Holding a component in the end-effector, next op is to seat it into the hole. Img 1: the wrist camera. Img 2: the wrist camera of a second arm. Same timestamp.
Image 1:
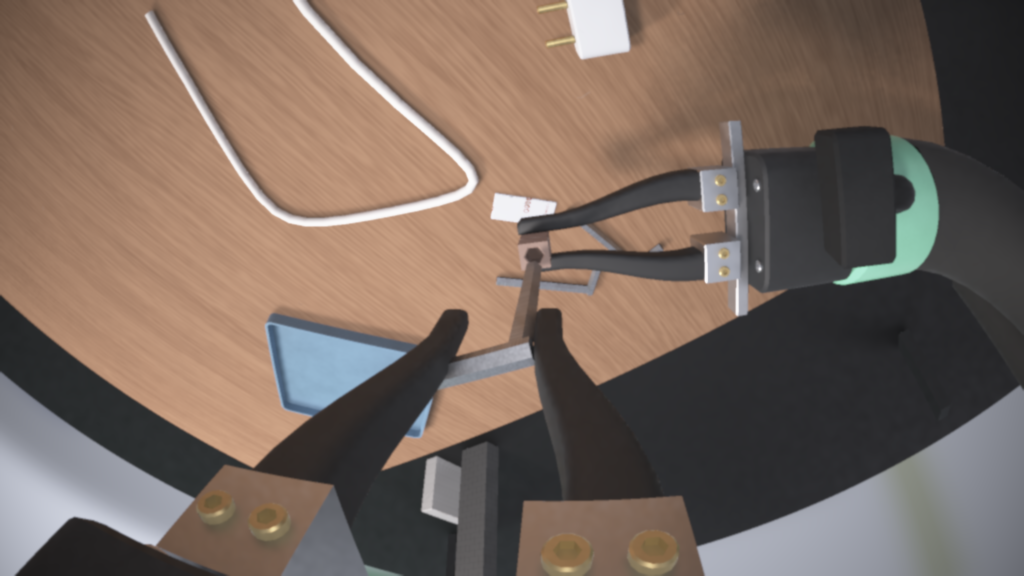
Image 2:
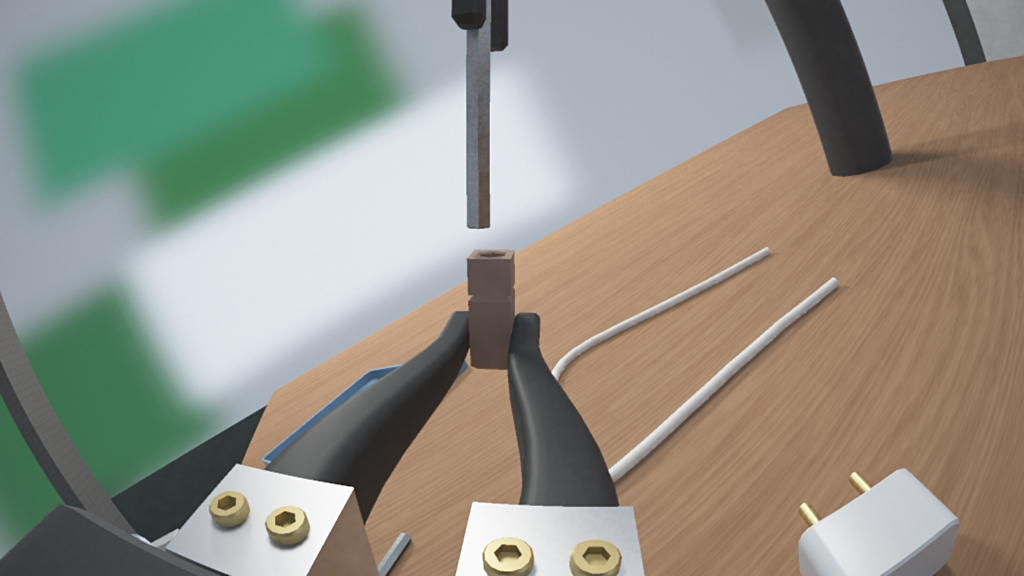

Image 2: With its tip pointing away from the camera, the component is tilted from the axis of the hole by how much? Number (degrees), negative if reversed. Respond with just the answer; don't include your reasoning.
0

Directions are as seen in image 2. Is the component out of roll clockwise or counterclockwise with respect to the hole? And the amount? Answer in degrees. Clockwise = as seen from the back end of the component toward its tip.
counterclockwise, 10°

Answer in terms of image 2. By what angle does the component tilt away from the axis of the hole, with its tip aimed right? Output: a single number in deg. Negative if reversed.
-1

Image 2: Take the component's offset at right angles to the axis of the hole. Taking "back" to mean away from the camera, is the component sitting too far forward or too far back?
too far back

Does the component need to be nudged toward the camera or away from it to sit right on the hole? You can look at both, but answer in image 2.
Toward it

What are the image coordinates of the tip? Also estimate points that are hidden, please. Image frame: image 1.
[533, 268]

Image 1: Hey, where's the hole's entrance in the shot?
[534, 256]

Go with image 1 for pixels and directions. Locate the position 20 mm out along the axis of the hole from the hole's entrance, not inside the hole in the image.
[532, 270]

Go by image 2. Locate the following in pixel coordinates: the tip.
[478, 227]

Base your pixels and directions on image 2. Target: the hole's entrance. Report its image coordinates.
[491, 254]

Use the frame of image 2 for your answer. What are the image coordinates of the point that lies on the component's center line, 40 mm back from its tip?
[478, 63]

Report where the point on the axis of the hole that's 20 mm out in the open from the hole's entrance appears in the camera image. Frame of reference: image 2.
[490, 171]

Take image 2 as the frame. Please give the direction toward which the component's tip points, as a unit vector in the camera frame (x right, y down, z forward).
[0.00, 0.96, 0.27]

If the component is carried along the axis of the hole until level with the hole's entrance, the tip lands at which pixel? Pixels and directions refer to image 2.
[478, 253]

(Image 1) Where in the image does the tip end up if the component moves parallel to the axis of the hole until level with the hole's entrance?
[534, 264]

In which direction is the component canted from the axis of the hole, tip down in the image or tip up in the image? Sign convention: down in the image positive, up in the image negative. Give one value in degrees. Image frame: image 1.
0

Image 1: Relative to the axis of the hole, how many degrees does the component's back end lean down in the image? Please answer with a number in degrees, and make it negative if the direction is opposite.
0
